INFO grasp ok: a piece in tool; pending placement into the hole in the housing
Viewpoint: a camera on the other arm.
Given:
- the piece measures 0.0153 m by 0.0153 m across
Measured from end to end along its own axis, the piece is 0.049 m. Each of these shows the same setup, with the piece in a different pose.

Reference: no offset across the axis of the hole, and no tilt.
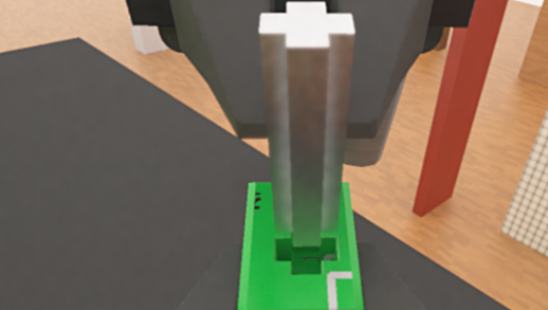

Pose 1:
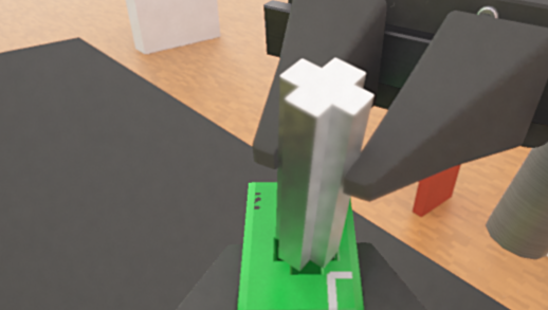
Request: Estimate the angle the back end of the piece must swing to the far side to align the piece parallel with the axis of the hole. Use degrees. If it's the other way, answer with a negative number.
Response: 5
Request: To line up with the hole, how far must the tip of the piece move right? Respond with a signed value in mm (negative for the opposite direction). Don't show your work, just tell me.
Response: -0.1
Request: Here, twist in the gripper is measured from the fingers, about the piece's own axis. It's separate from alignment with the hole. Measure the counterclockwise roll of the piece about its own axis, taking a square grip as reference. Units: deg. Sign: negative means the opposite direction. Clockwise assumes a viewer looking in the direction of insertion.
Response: -6
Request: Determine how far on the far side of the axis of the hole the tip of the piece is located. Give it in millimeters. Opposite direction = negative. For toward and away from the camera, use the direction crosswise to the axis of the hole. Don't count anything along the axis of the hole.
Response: -0.4
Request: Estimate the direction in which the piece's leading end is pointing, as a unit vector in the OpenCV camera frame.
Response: [-0.09, 0.57, 0.82]
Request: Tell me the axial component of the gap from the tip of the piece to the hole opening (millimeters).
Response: 2.1

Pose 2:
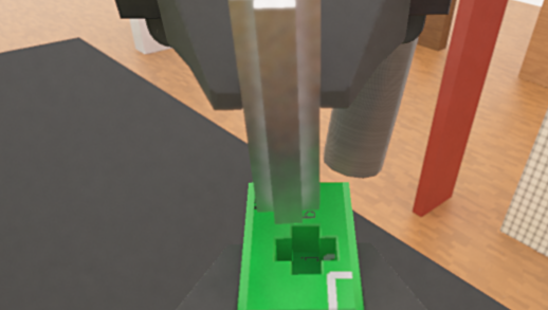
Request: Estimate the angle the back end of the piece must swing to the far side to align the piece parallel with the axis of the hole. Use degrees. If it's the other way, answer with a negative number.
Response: -3
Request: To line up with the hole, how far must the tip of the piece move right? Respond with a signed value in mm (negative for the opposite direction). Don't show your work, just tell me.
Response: 4.4
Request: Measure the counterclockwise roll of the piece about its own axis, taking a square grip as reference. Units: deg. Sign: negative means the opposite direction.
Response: 1
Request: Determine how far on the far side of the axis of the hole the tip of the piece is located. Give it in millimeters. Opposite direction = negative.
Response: 4.5
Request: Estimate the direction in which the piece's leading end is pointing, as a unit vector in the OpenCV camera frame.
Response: [0.00, 0.67, 0.74]
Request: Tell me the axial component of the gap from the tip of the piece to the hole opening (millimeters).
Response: 13.0

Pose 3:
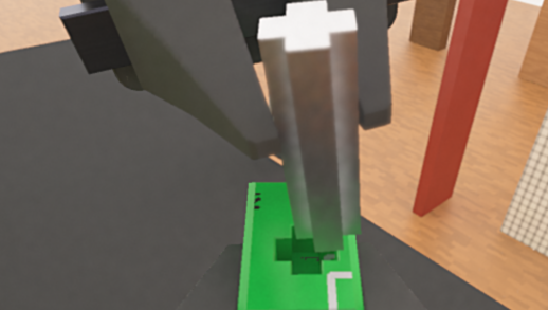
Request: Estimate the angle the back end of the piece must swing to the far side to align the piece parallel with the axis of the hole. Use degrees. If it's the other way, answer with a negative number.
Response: 1
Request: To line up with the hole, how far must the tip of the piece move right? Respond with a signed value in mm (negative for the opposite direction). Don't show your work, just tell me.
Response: -5.4
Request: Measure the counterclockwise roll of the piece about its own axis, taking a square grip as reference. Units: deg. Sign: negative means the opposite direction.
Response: -15
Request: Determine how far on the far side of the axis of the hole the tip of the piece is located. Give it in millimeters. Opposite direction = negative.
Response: -2.5
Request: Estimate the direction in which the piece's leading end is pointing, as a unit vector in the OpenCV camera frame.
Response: [0.09, 0.63, 0.77]
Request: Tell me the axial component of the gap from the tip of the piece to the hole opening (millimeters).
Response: 11.9

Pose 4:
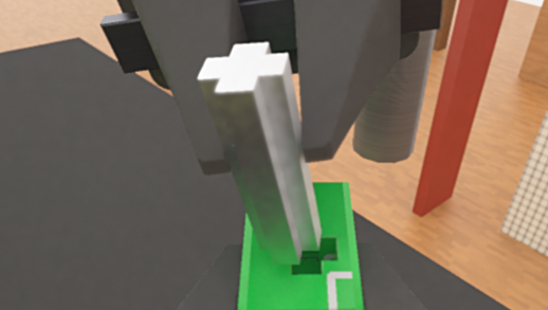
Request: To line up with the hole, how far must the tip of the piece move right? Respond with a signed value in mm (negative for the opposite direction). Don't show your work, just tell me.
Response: 3.9
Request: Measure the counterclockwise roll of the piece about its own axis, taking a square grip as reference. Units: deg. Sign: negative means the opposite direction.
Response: -8
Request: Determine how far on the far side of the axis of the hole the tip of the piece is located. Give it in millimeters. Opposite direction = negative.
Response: 0.2
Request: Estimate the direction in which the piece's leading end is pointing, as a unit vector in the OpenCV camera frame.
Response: [0.13, 0.63, 0.77]
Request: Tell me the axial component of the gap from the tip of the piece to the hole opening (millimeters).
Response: 3.1

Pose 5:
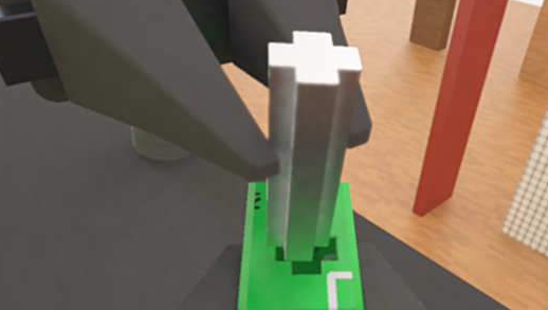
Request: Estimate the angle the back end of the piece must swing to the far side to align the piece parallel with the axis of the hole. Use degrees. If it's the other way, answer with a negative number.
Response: 2
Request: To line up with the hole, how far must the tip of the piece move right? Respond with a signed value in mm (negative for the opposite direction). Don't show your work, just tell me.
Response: 2.4
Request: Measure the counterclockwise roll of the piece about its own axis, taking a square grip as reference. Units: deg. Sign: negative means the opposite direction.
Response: -28
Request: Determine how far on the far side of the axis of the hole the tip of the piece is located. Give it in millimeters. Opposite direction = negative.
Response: -0.8
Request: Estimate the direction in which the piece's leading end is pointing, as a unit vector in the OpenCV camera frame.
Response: [-0.10, 0.61, 0.79]
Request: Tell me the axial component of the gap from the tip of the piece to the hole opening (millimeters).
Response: 6.1
